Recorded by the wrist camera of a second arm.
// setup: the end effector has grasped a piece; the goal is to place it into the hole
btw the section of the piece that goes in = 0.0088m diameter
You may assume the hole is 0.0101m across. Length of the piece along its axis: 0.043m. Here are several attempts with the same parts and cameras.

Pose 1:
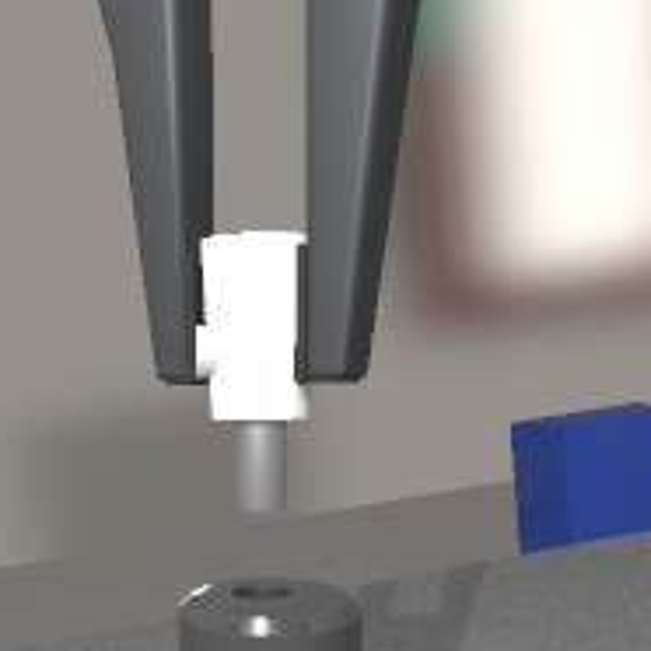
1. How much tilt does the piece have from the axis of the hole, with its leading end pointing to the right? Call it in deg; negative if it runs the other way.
0.0
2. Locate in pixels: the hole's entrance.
(261, 592)

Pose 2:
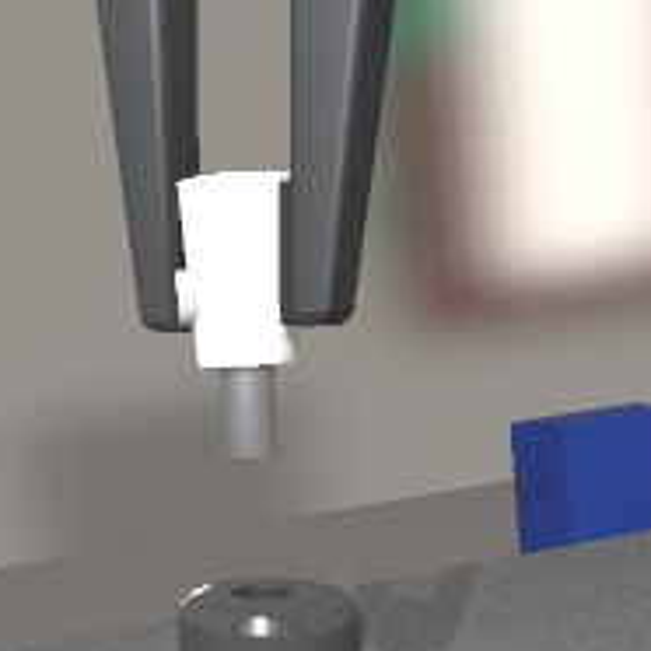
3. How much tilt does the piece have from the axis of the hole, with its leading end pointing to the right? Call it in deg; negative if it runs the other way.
2.5
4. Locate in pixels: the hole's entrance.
(261, 592)

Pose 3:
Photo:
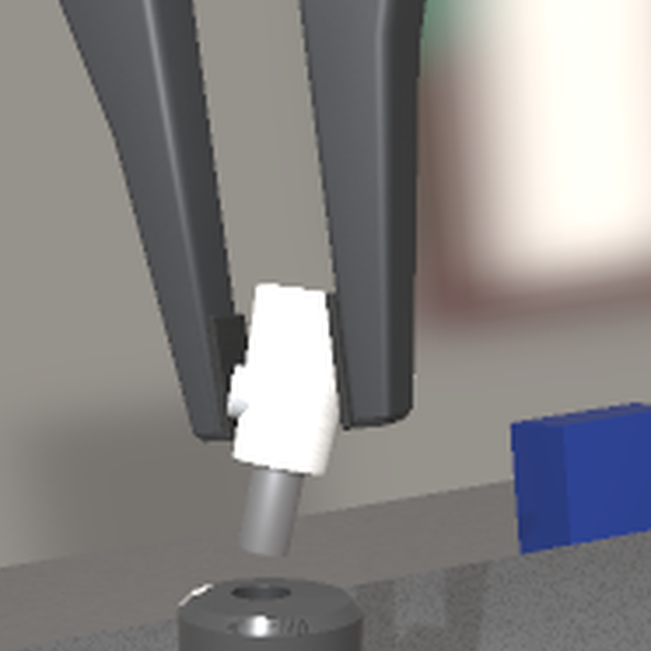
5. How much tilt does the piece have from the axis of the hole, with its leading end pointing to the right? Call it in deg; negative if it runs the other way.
-11.2
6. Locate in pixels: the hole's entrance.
(261, 592)

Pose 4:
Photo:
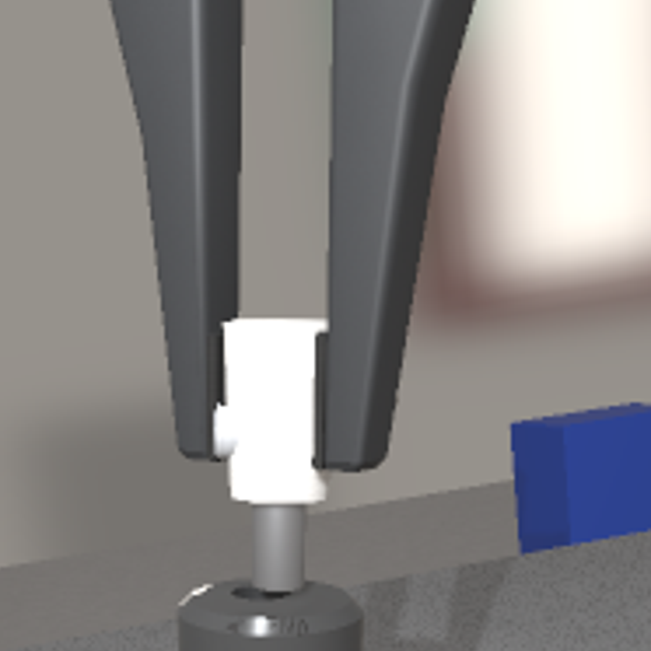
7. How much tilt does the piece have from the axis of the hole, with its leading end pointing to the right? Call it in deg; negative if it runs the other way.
-0.9
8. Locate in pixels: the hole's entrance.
(261, 592)

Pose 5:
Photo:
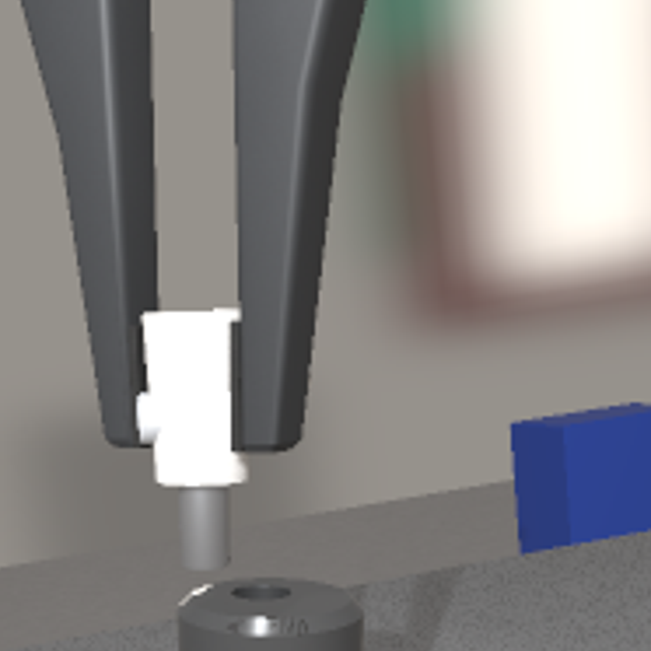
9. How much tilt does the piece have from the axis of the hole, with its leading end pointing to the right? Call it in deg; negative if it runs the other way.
0.7
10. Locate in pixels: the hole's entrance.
(261, 592)

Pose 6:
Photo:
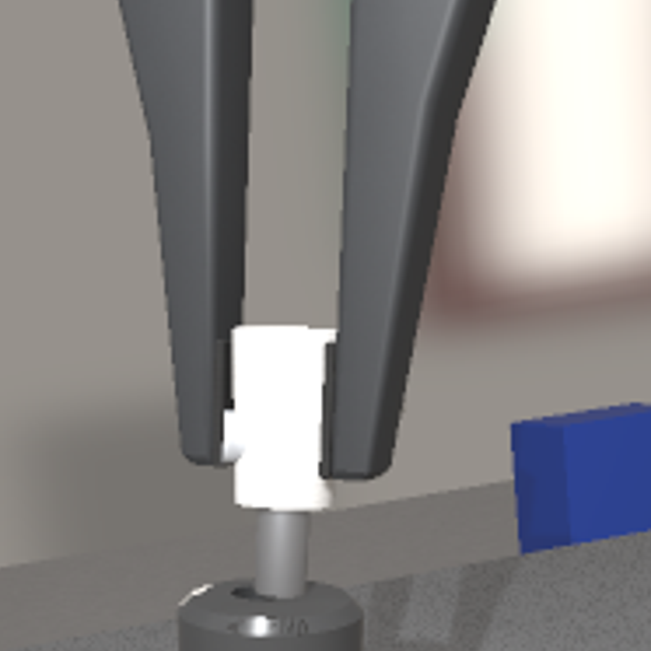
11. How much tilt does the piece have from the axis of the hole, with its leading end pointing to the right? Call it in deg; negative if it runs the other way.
-2.3
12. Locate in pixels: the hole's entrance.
(261, 592)

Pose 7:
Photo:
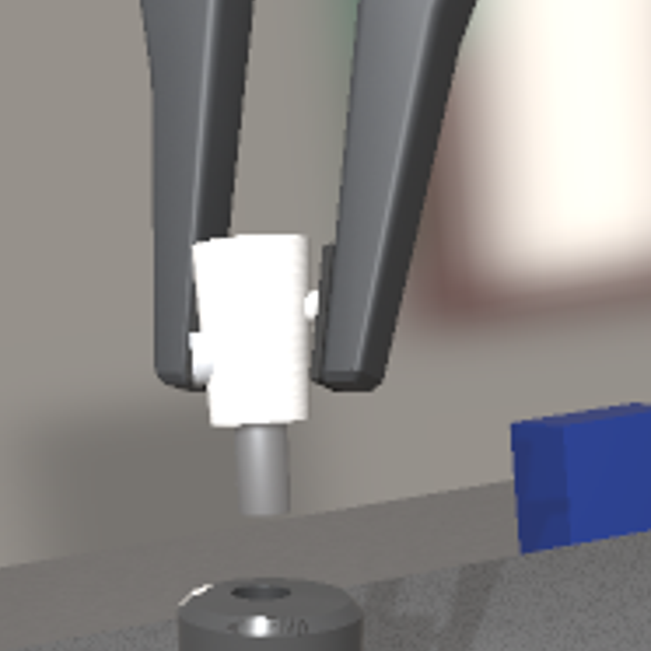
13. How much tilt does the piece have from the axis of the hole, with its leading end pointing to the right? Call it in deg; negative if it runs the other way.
2.8
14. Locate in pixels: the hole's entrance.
(261, 592)
